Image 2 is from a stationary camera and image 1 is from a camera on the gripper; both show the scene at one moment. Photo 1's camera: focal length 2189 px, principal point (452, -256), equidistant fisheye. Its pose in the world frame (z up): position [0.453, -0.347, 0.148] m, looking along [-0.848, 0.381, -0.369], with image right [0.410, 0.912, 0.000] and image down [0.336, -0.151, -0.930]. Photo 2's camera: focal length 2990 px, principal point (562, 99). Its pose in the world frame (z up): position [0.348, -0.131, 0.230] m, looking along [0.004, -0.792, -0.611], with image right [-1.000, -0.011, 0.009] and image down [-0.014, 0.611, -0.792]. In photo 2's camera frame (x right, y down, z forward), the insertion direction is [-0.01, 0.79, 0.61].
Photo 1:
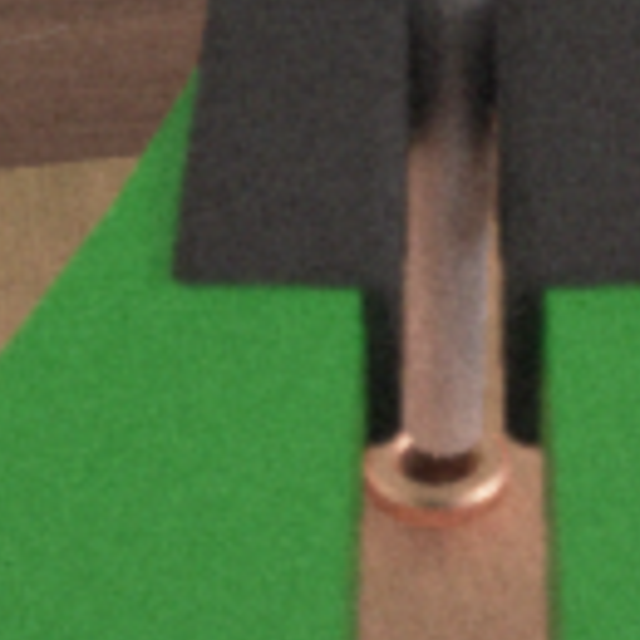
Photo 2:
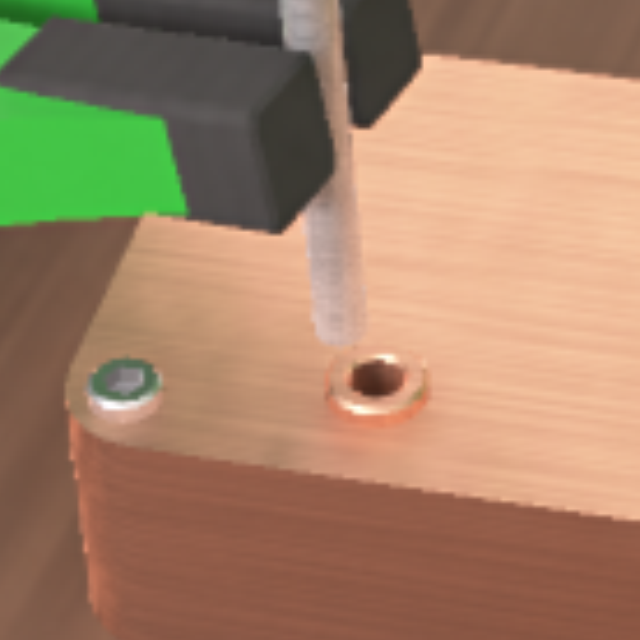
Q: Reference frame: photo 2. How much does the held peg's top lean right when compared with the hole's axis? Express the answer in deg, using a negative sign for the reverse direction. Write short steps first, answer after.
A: Tip at (342, 330)
30 mm back along its center line: (312, 31)
If it were straight, that would be at (327, 30)
The difference has a component of 14.9 px left
At about 13.58 px/mm, that's 14.9 / 13.58 = 1.1 mm
Its top leans asin(1.1 / 30) = 2° that way, so its tip points right
Answer: -2

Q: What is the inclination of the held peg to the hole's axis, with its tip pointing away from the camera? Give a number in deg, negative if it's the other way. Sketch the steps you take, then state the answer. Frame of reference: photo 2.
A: If it were straight, the held peg would be seen about 48° from end-on
It's seen about 48° from end-on
Its top leans 48 - 48 = 0°
Answer: 0

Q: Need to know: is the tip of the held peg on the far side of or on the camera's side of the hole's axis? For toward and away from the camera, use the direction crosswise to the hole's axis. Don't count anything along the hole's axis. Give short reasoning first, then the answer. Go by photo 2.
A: Photo 2: tip at (342, 330), hole at (376, 375)
Photo 1: tip at (443, 432), hole at (436, 456)
Let g be the gap along the axis, d the offset away from photo 2's camera, and s the offset to the right in photo 2
s ≈ -2.6 mm
In photo 2 it looks 3.7 mm out along the axis: 0.73 g + 0.68 d + 0.01 s = 3.7
In photo 1 it looks 1.4 mm out along the axis: 0.76 g - 0.31 d + 0.57 s = 1.4
Solving: g = 4.2 mm, d = 1.0 mm
Answer: Far side

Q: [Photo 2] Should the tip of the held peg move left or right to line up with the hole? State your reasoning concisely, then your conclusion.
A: Tip at (342, 330), hole at (376, 375)
Gap along the axis ≈ 4.2 mm
Pushed straight in, it lands at (344, 368)
Its miss has a component of 32.5 px left
Scale that way ≈ 12.41 px/mm
Offset = 32.5 / 12.41 = 2.6 mm
Answer: Right
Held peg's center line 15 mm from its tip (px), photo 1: (448, 215)
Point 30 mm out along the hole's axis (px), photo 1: (434, 1)
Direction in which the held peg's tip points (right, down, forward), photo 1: [-0.02, 0.92, 0.40]
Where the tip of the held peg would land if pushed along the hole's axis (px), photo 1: (443, 488)

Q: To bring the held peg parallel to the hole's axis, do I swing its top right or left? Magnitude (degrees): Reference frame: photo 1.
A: 1° left

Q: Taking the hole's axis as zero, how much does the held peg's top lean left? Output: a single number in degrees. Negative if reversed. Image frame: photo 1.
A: -1
